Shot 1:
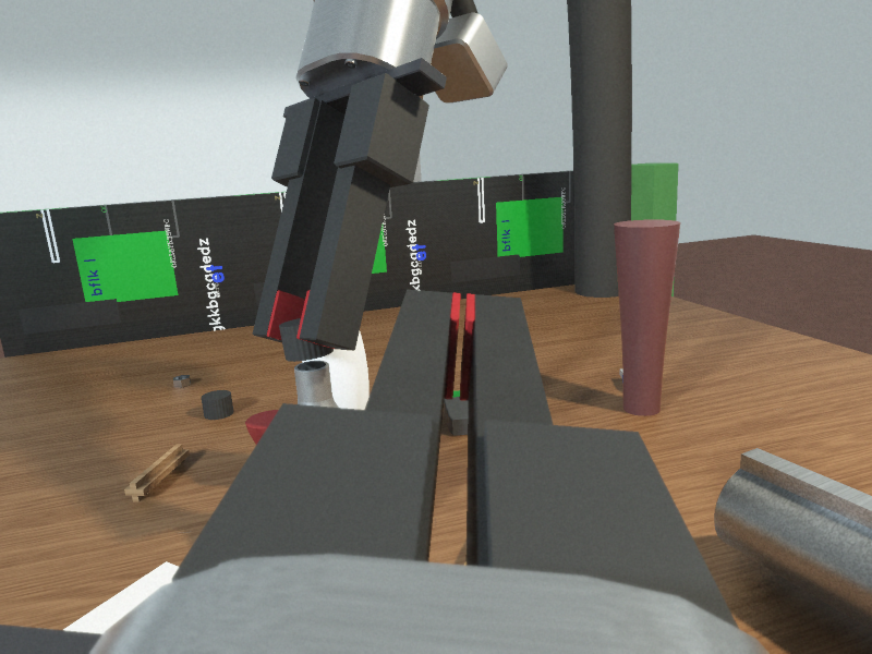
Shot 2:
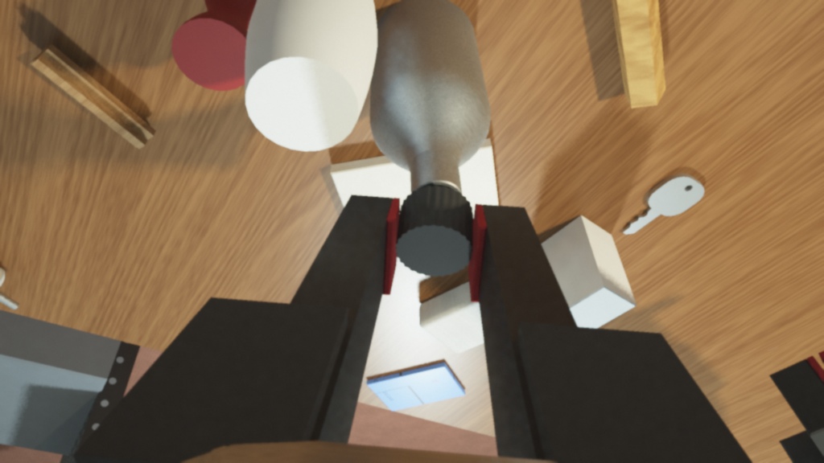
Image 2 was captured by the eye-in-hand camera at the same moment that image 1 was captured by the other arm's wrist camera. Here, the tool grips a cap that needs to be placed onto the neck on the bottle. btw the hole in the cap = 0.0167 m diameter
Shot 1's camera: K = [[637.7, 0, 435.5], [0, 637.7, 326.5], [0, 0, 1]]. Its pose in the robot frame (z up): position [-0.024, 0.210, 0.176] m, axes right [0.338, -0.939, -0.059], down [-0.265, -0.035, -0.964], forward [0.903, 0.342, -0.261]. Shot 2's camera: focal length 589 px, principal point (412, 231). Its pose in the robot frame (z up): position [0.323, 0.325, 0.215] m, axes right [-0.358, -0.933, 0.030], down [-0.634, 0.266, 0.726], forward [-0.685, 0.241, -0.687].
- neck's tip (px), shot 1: (311, 365)
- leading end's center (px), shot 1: (309, 354)
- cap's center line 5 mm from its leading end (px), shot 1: (307, 343)
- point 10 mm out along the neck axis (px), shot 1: (309, 344)
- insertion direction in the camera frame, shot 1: [0.06, 0.96, 0.26]
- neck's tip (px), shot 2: (437, 200)
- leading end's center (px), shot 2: (436, 212)
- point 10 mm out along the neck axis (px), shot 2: (439, 225)
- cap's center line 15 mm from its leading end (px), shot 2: (434, 251)
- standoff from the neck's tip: 5.0 mm
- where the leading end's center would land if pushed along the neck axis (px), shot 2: (435, 200)
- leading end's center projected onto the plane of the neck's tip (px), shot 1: (310, 365)
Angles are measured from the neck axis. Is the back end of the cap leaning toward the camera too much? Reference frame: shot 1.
No
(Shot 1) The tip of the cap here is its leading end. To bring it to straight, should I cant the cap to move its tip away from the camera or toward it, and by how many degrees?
Tip away from the camera, 4.8°
